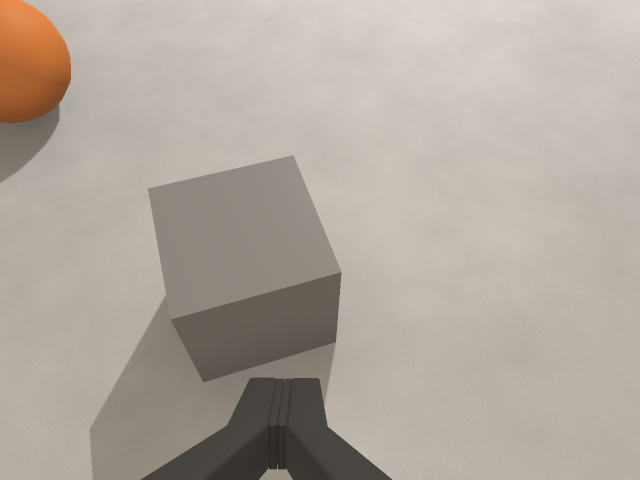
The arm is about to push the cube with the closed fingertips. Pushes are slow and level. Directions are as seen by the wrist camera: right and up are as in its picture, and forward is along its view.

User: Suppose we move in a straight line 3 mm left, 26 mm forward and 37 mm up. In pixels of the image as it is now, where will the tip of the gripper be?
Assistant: [281, 272]

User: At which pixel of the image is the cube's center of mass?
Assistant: [247, 270]

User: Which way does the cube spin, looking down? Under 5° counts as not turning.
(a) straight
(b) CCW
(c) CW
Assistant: b
